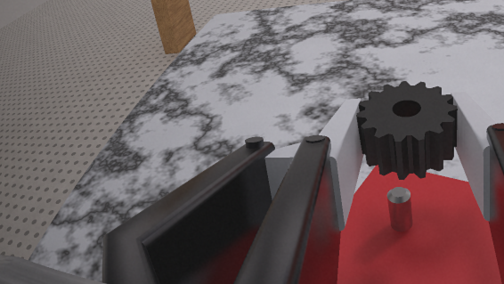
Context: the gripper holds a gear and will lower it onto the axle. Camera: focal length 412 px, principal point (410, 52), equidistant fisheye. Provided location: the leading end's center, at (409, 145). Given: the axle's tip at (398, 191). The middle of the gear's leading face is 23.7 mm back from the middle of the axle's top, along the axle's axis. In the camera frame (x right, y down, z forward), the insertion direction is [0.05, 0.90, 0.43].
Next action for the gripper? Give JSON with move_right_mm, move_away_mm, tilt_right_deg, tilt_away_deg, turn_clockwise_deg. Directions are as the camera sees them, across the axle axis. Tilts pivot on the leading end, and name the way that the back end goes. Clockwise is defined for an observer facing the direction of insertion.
{"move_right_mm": -5.2, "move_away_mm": 1.6, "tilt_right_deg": 0, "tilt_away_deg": 3, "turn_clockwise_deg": 0}

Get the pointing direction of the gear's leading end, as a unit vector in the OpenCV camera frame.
[0.05, 0.88, 0.48]

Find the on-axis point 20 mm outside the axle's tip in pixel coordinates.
(394, 152)

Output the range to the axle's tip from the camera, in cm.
16.1 cm

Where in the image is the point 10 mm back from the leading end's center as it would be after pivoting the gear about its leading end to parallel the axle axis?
(407, 122)

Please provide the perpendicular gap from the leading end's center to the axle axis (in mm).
5.5 mm

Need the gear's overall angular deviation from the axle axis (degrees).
3°
